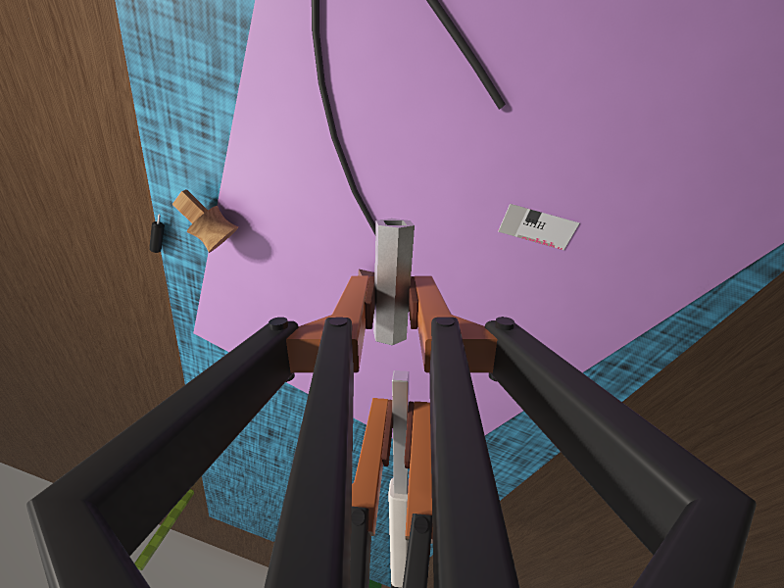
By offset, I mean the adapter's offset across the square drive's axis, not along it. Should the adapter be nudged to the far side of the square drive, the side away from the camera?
No
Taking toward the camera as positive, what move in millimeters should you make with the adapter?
3.1 mm
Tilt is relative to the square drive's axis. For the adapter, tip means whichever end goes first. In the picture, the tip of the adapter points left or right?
left
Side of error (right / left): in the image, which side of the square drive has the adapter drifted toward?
Left
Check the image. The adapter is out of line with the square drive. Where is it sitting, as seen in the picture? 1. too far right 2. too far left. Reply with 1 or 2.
2
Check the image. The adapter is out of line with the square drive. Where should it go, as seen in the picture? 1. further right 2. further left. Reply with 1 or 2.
1
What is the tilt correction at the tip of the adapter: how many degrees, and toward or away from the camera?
3° away from the camera
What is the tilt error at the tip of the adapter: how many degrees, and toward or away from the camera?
3° toward the camera
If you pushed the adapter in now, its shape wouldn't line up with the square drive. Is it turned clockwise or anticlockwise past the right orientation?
It's turned anticlockwise past it.
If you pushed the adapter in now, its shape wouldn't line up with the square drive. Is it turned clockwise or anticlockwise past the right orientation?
It's turned anticlockwise past it.
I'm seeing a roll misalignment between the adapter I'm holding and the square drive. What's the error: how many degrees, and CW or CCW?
16° CCW
